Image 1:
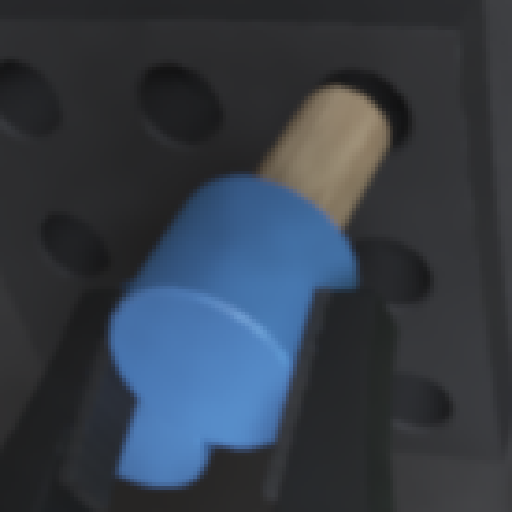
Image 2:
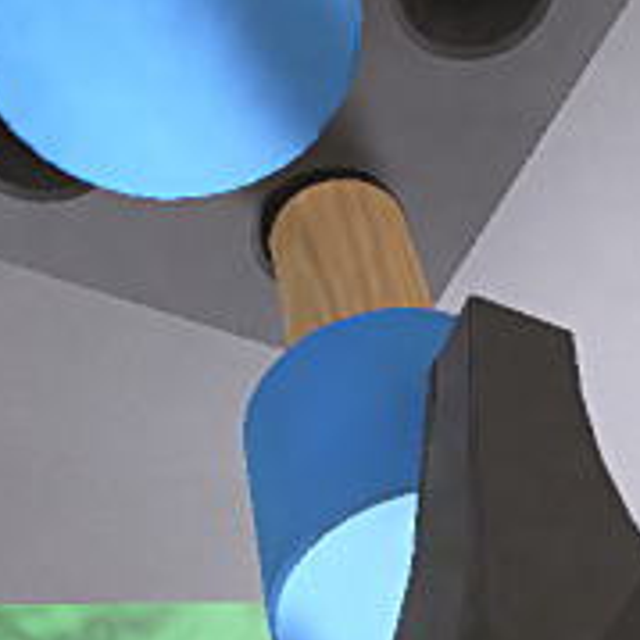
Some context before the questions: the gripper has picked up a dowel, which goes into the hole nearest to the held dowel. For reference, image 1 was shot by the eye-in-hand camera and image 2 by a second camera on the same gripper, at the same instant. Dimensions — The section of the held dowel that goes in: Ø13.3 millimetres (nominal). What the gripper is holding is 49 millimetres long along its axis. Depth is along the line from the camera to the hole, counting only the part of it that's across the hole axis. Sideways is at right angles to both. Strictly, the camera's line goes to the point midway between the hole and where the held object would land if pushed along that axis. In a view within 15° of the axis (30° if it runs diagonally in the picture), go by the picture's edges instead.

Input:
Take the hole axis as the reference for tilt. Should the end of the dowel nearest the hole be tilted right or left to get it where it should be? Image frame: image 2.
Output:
right
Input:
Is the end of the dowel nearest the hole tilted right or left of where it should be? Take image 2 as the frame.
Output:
left
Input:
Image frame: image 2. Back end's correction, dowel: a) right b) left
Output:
b
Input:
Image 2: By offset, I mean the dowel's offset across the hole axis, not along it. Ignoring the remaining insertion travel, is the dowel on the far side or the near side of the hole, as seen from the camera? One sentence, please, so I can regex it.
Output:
It is on the near side.
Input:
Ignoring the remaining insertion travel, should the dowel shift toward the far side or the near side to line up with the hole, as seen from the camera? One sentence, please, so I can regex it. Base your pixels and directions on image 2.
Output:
It should shift toward the far side.
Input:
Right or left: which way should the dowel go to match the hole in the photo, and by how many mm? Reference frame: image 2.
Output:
Left, 0.8 mm
